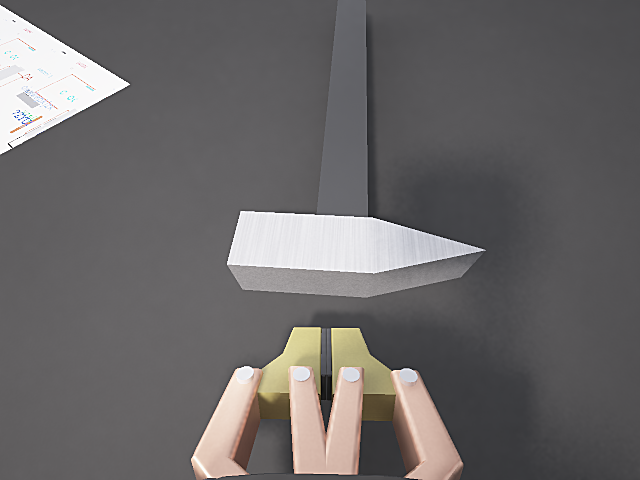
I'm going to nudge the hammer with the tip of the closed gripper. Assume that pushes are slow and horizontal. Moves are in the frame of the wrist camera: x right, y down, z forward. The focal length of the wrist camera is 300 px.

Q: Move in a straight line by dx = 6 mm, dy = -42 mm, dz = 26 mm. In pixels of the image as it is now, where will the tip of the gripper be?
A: [338, 220]

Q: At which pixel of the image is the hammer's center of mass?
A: [334, 225]

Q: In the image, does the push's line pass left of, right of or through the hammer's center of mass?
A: Through it

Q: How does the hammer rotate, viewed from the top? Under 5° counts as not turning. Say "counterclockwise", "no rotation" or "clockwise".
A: no rotation
